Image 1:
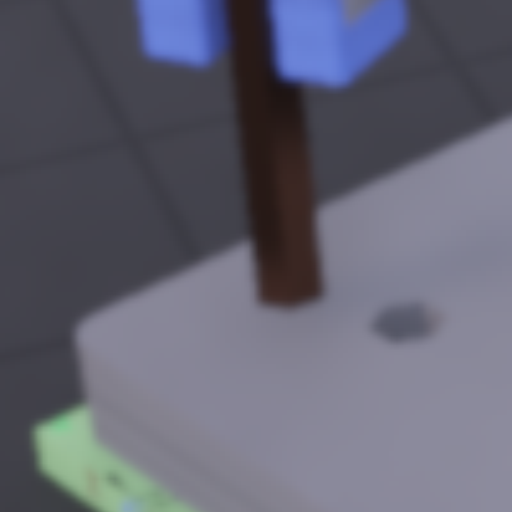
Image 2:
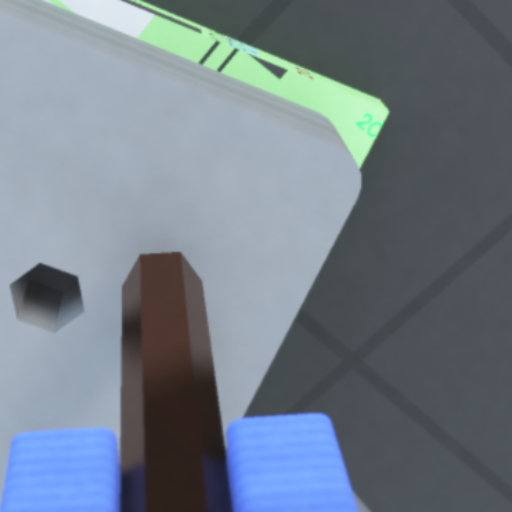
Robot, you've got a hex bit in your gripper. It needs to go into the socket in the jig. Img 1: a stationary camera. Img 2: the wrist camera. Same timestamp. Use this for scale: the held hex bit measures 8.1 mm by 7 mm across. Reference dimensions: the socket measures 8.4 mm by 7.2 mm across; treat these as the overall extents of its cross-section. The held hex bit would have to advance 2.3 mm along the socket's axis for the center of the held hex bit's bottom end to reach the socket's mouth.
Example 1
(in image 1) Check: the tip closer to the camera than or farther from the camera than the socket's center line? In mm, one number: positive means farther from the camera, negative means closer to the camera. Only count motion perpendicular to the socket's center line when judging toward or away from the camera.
4.3
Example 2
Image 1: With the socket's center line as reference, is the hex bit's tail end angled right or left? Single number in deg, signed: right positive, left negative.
1
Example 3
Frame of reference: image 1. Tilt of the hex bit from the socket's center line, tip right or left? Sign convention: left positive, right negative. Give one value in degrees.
1
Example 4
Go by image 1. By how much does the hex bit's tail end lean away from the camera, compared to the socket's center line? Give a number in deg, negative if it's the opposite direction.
4
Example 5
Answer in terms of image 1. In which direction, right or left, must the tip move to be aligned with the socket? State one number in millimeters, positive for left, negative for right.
-11.6
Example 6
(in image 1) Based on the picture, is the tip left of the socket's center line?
yes
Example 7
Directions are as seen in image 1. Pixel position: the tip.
(291, 295)
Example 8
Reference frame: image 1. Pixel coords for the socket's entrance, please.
(408, 322)
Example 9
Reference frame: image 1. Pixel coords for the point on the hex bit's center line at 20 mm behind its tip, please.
(272, 120)
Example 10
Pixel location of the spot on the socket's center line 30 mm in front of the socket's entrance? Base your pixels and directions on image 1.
(378, 69)
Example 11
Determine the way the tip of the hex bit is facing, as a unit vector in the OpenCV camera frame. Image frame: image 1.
[0.07, 0.88, 0.47]
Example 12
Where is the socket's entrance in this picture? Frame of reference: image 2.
(47, 298)
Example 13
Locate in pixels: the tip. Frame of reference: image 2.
(162, 281)
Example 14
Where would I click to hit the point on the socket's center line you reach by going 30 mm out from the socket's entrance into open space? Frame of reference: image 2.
(3, 483)
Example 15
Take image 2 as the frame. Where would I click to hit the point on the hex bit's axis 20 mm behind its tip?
(169, 404)
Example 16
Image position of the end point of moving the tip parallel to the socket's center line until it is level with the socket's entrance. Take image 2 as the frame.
(161, 271)
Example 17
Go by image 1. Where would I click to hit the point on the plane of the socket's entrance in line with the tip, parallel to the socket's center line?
(293, 314)
